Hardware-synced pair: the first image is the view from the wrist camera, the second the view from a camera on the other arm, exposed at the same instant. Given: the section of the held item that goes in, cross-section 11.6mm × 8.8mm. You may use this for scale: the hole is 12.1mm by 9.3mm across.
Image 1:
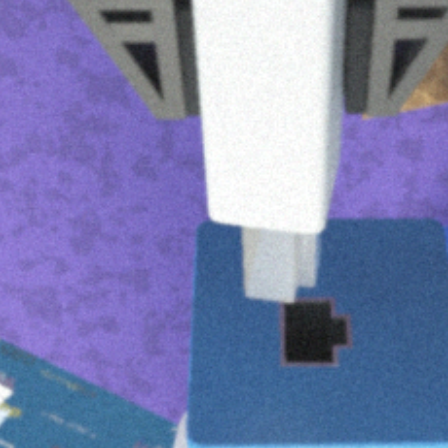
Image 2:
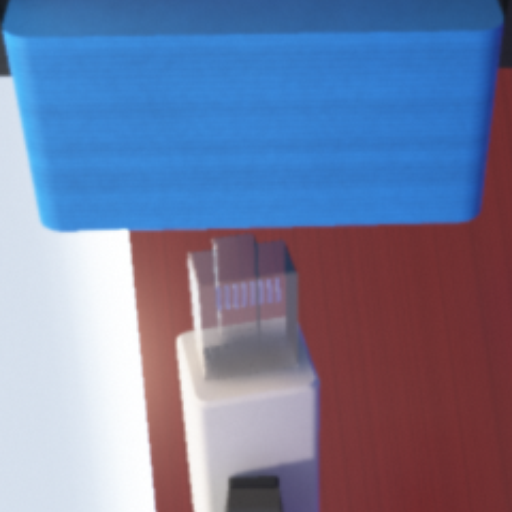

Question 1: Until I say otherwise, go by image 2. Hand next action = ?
Roll the held item 10.8° anticlockwise, as seen from its back end. Shift the held item 0.8 mm to the right and 4.5 mm away from the viewer. Then push it straight in.
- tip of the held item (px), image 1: (277, 270)
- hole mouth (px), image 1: (308, 331)
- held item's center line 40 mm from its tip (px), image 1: (274, 9)
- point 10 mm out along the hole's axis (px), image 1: (309, 284)
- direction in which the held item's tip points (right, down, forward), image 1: [-0.01, 0.59, 0.81]
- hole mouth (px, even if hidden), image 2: (243, 137)
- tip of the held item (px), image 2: (242, 261)
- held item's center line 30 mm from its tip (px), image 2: (251, 441)
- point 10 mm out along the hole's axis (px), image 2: (246, 212)
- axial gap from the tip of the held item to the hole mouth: 13.8 mm
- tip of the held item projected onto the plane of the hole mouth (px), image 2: (236, 159)
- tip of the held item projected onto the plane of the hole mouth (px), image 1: (277, 335)
